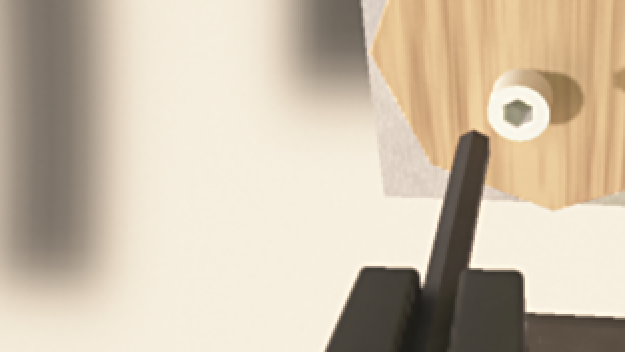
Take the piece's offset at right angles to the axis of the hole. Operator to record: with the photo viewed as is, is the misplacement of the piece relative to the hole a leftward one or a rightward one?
Leftward
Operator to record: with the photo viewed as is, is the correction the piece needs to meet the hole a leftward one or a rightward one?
Rightward
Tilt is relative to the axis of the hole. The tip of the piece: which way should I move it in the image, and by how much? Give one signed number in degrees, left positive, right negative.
-2.1°
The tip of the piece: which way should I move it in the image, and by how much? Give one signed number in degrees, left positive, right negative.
-2.1°
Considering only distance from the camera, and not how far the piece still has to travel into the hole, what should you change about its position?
Move it farther from the camera
